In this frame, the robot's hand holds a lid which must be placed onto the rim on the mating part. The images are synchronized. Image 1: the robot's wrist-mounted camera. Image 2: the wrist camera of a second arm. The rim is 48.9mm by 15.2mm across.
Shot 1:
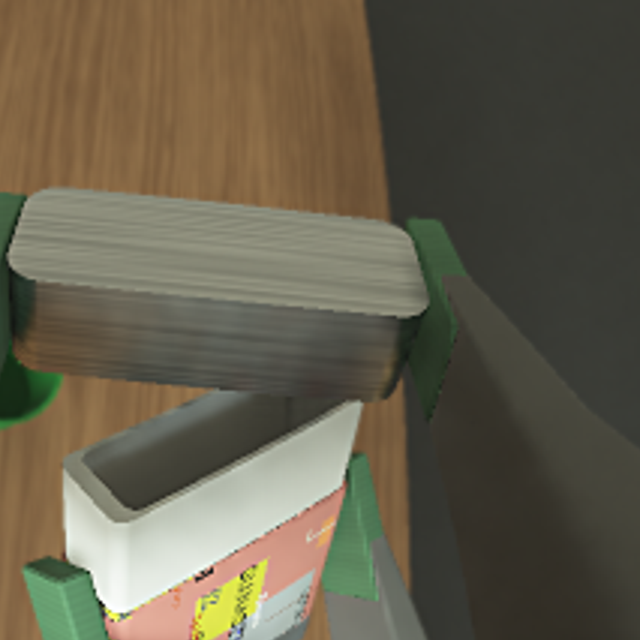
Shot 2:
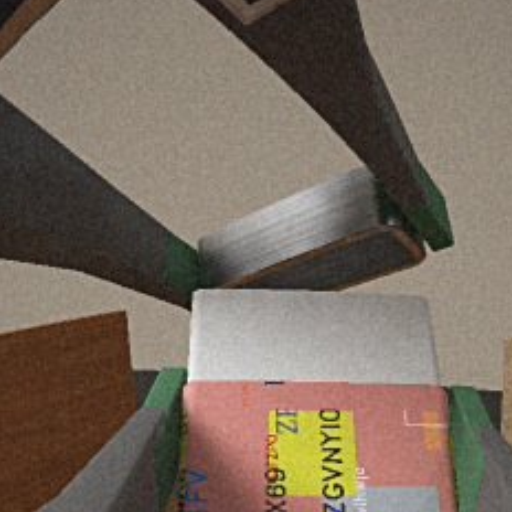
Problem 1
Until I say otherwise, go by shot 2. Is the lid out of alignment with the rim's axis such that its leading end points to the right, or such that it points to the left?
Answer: Right
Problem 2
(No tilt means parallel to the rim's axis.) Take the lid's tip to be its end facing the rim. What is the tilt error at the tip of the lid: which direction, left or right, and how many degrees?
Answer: Right, 2°
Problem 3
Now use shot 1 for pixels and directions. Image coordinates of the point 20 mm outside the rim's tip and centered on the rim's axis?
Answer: (238, 314)
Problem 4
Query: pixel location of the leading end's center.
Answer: (208, 337)
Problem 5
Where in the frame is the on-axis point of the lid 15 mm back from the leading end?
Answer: (221, 254)
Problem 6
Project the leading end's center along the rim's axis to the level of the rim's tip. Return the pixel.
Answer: (201, 403)
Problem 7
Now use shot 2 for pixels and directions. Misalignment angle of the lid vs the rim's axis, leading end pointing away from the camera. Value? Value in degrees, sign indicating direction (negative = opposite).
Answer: 8
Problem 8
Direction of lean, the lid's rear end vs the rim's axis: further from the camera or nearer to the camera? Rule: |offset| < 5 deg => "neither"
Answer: Nearer
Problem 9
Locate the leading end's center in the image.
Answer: (307, 279)
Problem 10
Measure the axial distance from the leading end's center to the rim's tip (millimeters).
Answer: 13 mm
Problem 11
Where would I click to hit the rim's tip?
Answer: (310, 311)
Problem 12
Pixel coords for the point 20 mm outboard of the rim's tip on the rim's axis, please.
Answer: (306, 238)
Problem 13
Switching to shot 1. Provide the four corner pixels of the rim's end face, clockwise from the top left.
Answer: (55, 459), (305, 346), (371, 392), (117, 528)
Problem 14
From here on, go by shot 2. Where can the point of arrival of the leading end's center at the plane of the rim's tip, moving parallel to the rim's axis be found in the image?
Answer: (309, 325)
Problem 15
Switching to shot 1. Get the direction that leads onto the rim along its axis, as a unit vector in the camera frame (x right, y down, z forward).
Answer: [-0.04, 0.85, 0.52]
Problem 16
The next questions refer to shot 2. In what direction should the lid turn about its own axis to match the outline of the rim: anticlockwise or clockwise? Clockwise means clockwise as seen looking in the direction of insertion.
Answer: Anticlockwise
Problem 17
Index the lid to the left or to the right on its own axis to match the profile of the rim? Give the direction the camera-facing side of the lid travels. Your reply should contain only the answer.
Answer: Right
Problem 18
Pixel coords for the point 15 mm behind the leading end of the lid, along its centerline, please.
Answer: (302, 225)
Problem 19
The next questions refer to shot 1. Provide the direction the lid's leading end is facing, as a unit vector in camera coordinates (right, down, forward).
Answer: [-0.08, 0.77, 0.63]
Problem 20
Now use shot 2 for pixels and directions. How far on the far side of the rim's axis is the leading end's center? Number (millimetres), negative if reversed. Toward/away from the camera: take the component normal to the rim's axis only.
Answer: 6
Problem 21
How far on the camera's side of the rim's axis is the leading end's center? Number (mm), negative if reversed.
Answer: -6
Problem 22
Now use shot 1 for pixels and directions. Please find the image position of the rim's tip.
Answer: (225, 426)
